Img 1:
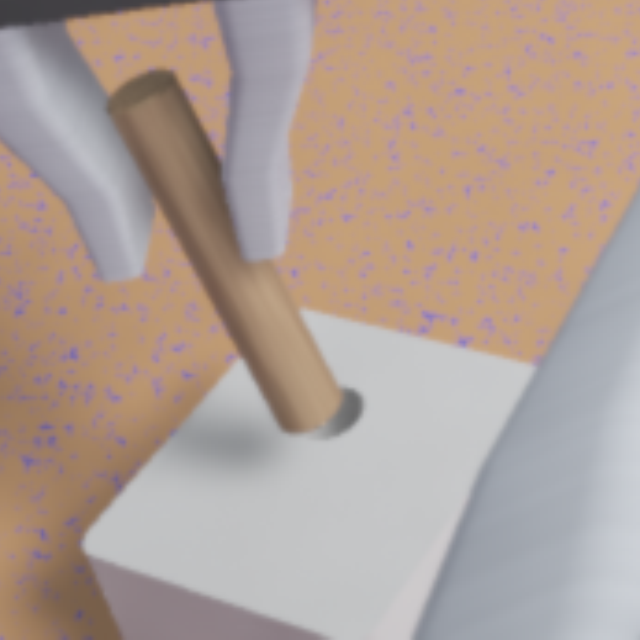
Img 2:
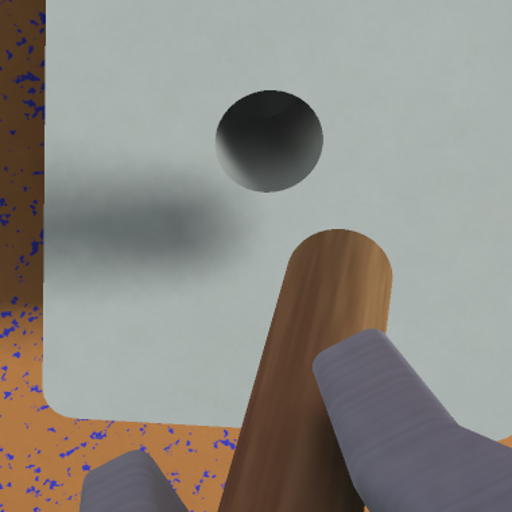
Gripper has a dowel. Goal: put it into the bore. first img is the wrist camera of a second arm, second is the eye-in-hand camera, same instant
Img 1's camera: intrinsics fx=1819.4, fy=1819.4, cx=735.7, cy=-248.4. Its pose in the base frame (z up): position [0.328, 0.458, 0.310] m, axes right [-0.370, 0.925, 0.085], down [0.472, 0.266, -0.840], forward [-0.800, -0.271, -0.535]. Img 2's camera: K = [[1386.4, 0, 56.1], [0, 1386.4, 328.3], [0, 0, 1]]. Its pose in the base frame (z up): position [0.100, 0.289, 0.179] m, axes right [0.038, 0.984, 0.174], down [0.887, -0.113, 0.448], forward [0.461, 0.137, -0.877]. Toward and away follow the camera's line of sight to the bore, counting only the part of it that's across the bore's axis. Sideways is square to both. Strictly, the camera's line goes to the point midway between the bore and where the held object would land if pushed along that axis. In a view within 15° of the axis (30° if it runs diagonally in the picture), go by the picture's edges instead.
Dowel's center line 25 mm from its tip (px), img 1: (250, 295)

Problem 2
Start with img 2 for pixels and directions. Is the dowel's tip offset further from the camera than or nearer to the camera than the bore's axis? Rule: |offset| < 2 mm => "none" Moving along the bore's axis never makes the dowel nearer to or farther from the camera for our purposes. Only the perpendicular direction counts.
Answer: Further

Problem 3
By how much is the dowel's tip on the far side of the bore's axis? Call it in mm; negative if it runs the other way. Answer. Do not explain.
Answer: 12
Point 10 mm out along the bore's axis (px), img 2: (273, 173)

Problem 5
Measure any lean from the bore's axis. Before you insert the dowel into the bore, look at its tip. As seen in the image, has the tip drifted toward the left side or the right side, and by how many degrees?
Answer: The right side, 10 degrees

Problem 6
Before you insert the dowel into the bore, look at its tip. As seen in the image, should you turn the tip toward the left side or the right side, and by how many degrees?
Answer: The left side, 10 degrees
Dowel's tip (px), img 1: (311, 411)
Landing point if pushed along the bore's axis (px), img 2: (329, 227)
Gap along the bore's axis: 13 mm
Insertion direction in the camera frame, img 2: [0.09, -0.45, 0.89]
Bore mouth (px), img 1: (330, 413)
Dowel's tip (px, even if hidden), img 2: (339, 274)
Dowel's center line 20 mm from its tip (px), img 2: (321, 362)
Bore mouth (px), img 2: (268, 142)
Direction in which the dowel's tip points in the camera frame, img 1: [0.31, 0.88, 0.37]
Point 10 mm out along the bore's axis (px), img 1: (315, 371)
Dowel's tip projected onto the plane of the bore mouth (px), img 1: (331, 467)
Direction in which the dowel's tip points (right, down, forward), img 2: [0.26, -0.45, 0.86]
